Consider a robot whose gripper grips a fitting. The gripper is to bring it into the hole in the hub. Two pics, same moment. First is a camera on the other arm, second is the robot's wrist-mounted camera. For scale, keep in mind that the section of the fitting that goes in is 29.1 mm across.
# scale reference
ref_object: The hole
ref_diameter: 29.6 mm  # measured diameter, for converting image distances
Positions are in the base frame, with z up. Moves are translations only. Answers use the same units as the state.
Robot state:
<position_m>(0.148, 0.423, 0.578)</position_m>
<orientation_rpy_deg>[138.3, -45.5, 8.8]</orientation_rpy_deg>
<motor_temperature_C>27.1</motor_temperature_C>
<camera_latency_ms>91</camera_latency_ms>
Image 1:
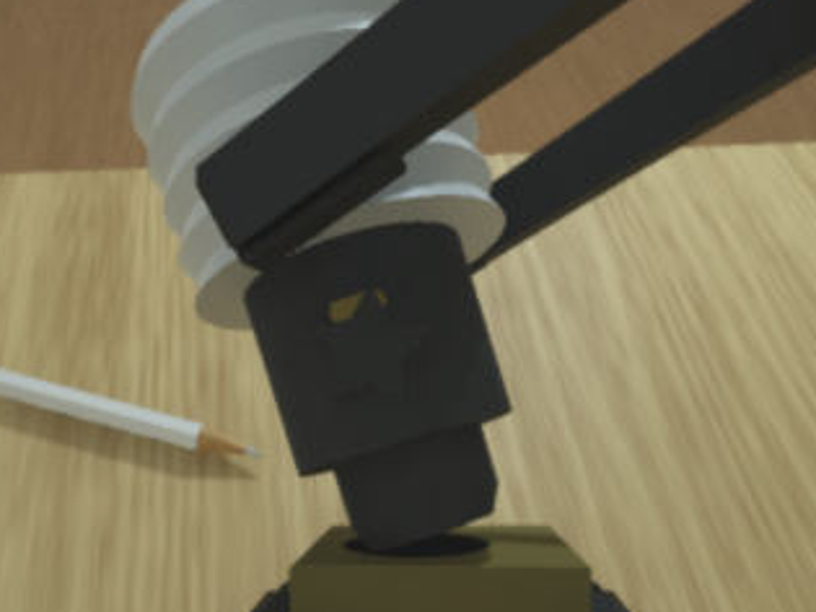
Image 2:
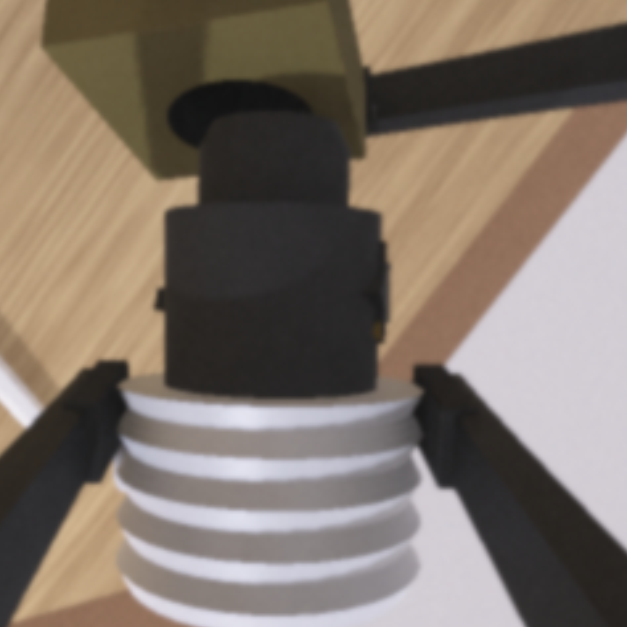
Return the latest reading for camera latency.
91 ms
